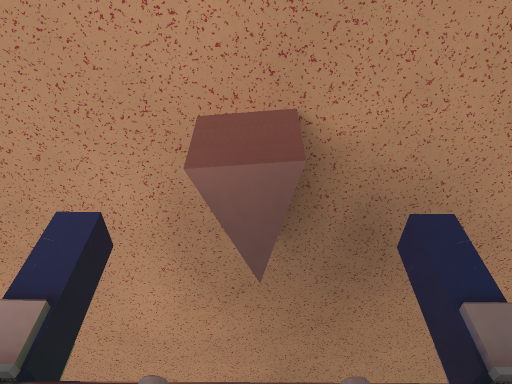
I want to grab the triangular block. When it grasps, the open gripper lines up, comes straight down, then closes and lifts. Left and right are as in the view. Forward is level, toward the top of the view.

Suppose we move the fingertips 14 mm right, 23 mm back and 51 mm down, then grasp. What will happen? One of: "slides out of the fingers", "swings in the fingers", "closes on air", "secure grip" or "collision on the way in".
secure grip
